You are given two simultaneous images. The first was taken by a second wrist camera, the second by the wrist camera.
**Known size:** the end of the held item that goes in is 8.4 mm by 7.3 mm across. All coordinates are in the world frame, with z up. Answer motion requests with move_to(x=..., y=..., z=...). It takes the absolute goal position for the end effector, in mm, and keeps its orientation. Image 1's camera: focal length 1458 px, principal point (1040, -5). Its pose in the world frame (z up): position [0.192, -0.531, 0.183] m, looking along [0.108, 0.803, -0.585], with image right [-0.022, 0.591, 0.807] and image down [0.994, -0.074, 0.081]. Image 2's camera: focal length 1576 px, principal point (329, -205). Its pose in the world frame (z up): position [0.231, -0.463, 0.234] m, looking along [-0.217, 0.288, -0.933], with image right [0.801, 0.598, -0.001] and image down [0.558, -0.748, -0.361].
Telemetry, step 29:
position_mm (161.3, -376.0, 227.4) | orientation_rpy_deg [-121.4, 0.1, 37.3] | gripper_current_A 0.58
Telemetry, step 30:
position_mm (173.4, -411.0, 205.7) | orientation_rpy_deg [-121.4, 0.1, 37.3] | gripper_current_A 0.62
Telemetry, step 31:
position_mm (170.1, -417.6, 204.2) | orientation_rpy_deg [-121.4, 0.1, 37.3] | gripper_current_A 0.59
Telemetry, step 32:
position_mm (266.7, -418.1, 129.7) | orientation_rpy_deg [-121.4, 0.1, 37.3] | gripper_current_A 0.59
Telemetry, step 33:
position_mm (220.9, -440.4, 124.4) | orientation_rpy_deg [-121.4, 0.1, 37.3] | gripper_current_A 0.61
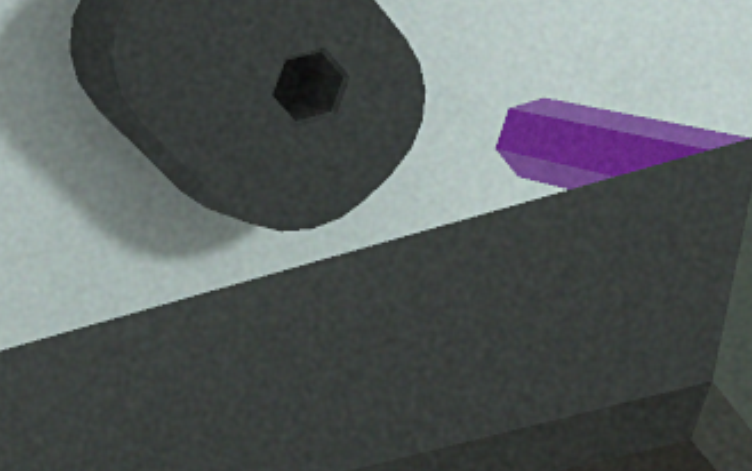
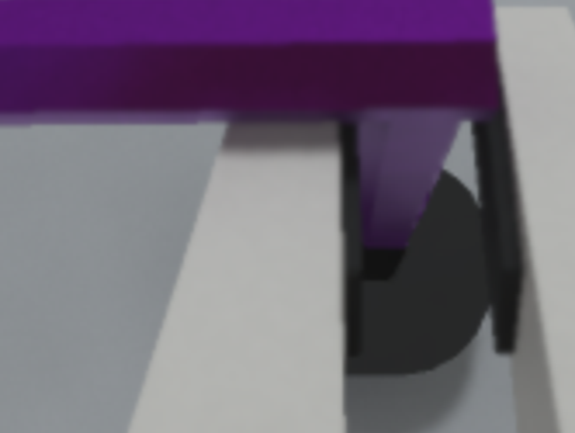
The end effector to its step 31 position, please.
move_to(x=170.1, y=-417.6, z=204.2)
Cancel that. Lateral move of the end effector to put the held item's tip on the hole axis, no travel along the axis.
move_to(x=220.9, y=-440.4, z=124.4)
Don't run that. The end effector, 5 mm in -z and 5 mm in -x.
move_to(x=215.9, y=-440.4, z=119.4)
